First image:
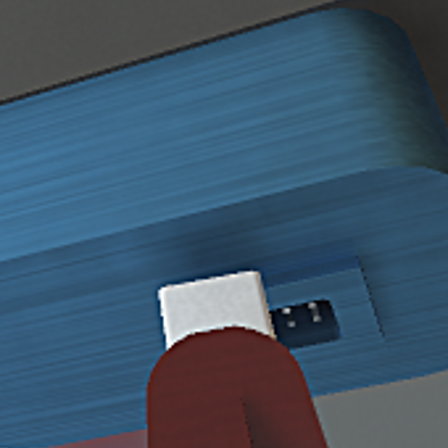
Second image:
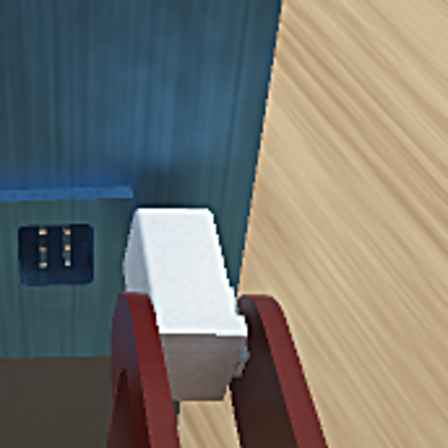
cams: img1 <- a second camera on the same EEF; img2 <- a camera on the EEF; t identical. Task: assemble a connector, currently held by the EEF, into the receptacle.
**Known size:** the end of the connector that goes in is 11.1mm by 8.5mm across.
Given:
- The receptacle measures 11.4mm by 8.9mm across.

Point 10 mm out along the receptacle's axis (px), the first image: (304, 405)
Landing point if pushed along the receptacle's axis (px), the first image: (211, 281)
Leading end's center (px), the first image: (214, 300)
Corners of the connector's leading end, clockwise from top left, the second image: (135, 206), (212, 207), (194, 268), (121, 266)
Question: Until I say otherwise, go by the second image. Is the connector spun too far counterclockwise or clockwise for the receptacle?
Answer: Clockwise
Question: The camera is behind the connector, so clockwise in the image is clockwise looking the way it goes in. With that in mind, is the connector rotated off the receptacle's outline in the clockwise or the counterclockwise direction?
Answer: It's rotated off in the clockwise direction.
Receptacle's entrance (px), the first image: (287, 329)
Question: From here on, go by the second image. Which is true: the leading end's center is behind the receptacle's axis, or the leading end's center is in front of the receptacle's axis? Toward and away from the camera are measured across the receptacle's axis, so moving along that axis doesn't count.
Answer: In front
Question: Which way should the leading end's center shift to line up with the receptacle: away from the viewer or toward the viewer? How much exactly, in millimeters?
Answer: Away, 4.7 mm
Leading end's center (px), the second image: (165, 238)
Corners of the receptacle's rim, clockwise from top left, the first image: (230, 319), (328, 297), (343, 338), (249, 358)
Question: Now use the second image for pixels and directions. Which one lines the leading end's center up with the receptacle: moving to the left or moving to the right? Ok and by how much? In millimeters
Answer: Left, 12.8 mm
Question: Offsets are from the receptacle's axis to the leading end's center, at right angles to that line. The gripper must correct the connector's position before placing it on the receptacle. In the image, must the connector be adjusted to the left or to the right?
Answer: To the left
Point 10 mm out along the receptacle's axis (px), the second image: (60, 328)
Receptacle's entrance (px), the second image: (55, 256)
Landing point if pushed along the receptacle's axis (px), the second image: (162, 220)
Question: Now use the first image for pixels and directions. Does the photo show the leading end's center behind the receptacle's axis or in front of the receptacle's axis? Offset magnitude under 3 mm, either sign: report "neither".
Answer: In front
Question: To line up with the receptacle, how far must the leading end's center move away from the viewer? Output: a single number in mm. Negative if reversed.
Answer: +11.4
